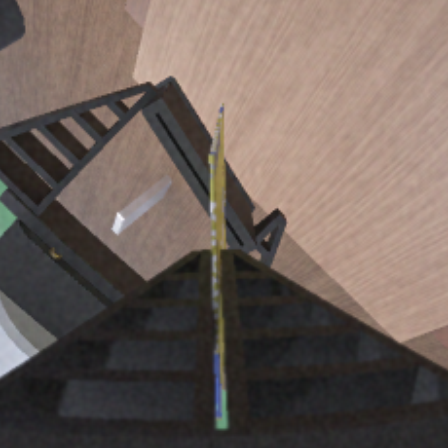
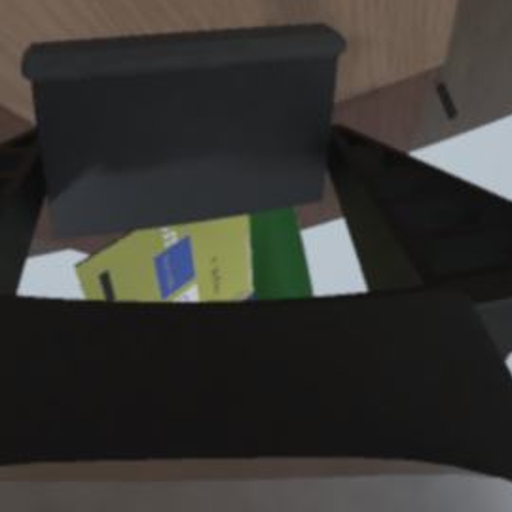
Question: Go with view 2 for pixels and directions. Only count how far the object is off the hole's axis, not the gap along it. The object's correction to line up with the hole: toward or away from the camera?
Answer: Toward

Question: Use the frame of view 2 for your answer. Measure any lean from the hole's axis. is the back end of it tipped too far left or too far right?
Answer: right

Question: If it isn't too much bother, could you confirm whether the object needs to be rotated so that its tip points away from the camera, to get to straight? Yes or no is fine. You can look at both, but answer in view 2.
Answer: Yes

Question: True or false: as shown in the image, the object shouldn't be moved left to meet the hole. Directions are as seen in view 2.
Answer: True

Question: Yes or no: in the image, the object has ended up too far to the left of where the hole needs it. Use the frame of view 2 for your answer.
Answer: Yes

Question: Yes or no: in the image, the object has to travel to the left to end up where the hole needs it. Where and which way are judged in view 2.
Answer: No
